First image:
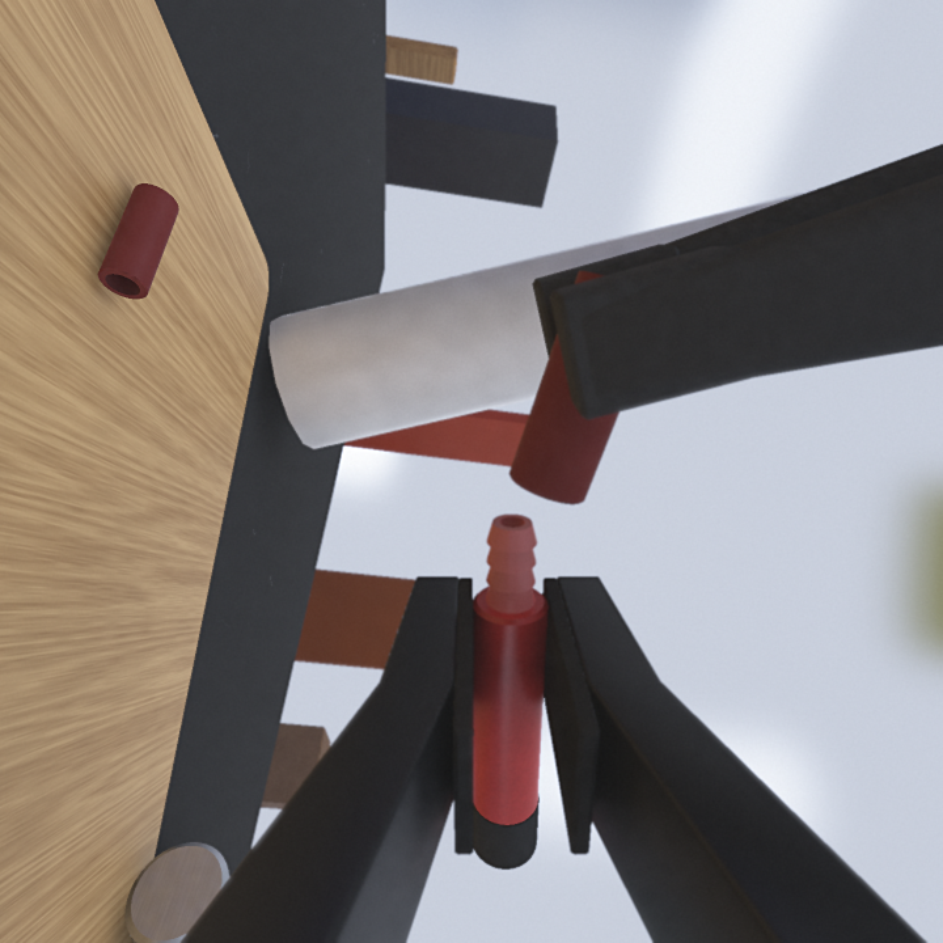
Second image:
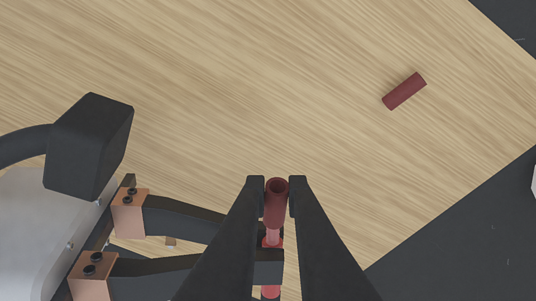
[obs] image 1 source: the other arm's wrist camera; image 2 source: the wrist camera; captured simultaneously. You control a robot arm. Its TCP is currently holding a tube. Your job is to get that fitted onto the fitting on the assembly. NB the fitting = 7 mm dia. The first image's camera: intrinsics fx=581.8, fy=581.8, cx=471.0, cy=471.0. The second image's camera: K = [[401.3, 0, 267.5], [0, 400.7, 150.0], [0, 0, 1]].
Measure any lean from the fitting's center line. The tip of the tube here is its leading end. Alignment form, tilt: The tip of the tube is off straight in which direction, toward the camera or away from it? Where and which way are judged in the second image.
The tip is off straight by 17° away from the camera.
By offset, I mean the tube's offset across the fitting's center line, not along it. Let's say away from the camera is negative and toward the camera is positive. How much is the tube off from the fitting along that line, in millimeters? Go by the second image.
+4.4 mm
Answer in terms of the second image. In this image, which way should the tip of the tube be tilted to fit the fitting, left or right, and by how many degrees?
Right, 2 degrees
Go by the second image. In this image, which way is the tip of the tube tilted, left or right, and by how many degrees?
Left, 2 degrees
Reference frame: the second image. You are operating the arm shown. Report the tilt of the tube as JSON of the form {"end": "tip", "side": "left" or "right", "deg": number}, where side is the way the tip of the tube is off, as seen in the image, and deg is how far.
{"end": "tip", "side": "left", "deg": 2}
